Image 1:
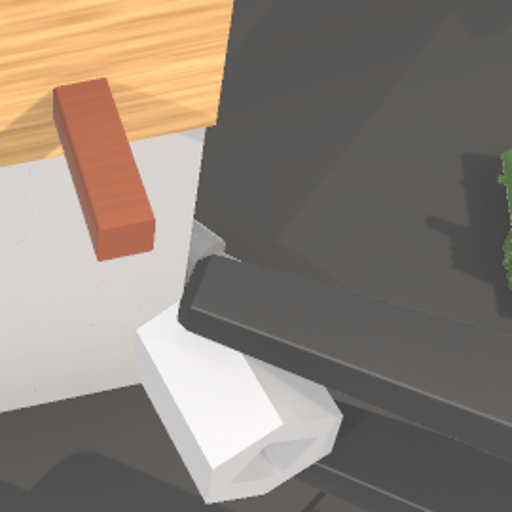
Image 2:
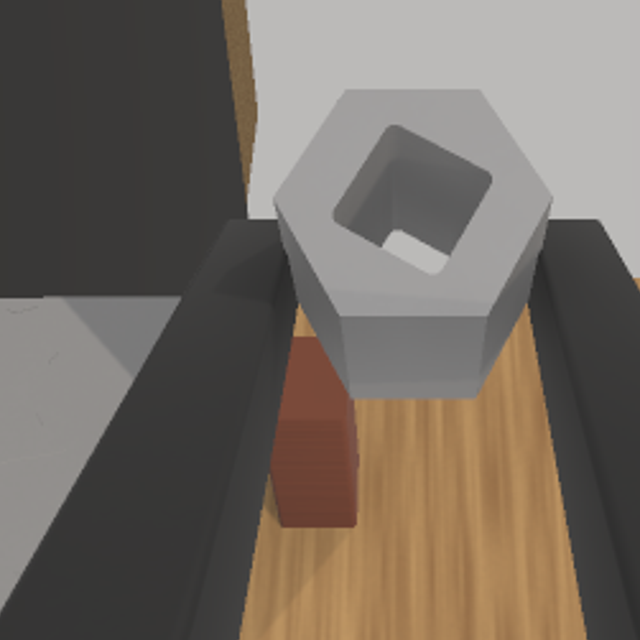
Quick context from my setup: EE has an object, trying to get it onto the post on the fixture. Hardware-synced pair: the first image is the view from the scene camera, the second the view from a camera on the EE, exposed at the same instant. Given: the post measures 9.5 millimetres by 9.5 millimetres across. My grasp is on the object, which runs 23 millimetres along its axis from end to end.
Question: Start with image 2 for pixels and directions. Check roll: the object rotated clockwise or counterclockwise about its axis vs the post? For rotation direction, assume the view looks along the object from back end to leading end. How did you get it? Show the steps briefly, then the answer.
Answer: Across its leading end, its midline runs from [325, 245] to [504, 345]
Matched to the post, that would run from [309, 294] to [516, 294]
So it's rolled about 30° clockwise
Final answer: clockwise
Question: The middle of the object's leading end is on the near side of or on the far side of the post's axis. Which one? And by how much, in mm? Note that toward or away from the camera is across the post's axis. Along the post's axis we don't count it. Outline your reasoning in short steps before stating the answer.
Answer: Image 2: leading end at [413, 294], post at [304, 377]
Image 1: leading end at [194, 323], post at [126, 240]
Let g be the gap along the axis, d the offset away from image 2's camera, and s the offset to the right in image 2
s ≈ 11.6 mm
In image 2 it looks 5.6 mm out along the axis: 0.45 g + 0.89 d - 0.07 s = 5.6
In image 1 it looks 14.4 mm out along the axis: 0.86 g - 0.05 d - 0.51 s = 14.4
Solving: g = 23.4 mm, d = -4.6 mm
Final answer: near side, 4.6 mm
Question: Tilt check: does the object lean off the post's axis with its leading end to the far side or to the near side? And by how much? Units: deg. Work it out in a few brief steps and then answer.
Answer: Leading end at [413, 294]
20 mm back along its center line: [413, 211]
If it were straight, that would be at [411, 173]
The difference has a component of 36.2 px to the near side
At about 10.23 px/mm, that's 36.2 / 10.23 = 3.5 mm
Its back end leans asin(3.5 / 20) = 10° that way, so its leading end points to the far side
Final answer: far side, 10°
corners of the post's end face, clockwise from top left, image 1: [98, 230], [156, 218], [153, 250], [97, 262]
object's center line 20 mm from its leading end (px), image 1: [262, 441]
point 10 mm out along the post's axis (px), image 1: [143, 293]
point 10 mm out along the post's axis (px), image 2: [297, 332]
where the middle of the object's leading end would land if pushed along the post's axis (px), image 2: [414, 405]
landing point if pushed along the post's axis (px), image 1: [149, 195]
